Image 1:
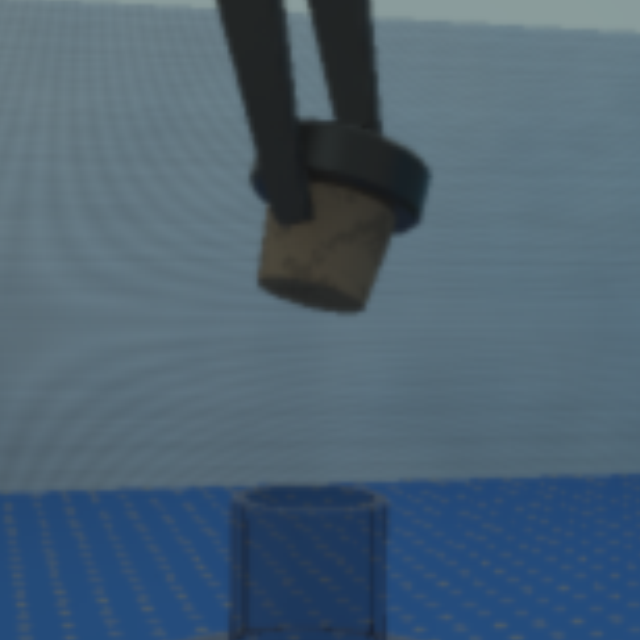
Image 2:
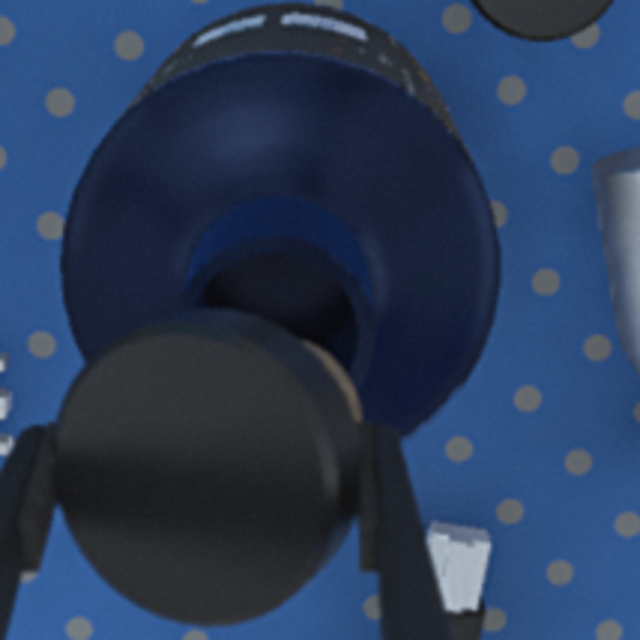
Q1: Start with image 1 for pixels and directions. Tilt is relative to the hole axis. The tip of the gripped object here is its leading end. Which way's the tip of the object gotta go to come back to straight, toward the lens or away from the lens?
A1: Away
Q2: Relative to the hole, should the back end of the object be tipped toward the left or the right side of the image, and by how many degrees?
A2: Toward the left side, 13 degrees
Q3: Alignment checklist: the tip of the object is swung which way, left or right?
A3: left
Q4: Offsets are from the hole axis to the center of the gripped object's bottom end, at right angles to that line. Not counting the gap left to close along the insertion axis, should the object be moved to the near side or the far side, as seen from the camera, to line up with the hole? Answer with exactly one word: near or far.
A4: far
